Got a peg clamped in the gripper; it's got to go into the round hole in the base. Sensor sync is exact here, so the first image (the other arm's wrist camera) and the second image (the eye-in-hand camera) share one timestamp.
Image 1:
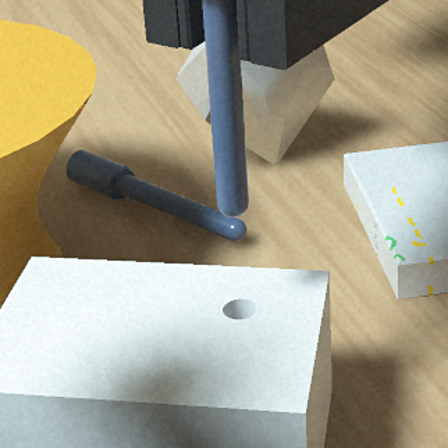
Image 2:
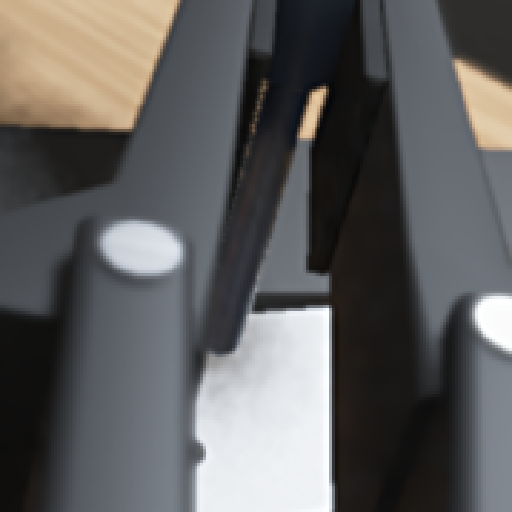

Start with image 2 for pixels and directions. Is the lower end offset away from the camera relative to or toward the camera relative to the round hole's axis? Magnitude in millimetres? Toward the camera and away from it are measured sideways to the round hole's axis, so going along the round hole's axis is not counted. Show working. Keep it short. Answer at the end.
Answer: Image 2: lower end at [217, 350], round hole at [184, 450]
Image 1: lower end at [233, 215], round hole at [239, 309]
Let g be the gap along the axis, d the offset away from image 2's camera, and s the offset to the right in image 2
s ≈ 0.6 mm
In image 2 it looks 11.5 mm out along the axis: 0.7 g + 0.71 d = 11.5
In image 1 it looks 14.5 mm out along the axis: 0.81 g - 0.45 d + 0.38 s = 14.5
Solving: g = 17.2 mm, d = -0.8 mm
Final answer: Toward, 0.8 mm
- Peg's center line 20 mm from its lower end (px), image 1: [226, 99]
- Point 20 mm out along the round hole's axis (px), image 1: [232, 202]
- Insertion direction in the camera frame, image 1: [0.04, 0.90, 0.44]
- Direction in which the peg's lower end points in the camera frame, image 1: [0.04, 0.90, 0.44]
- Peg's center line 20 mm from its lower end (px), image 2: [254, 211]
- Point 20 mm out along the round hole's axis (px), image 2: [218, 326]
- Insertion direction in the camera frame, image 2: [-0.24, 0.86, 0.45]
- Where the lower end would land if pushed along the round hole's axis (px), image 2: [188, 456]
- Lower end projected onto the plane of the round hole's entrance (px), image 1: [239, 305]
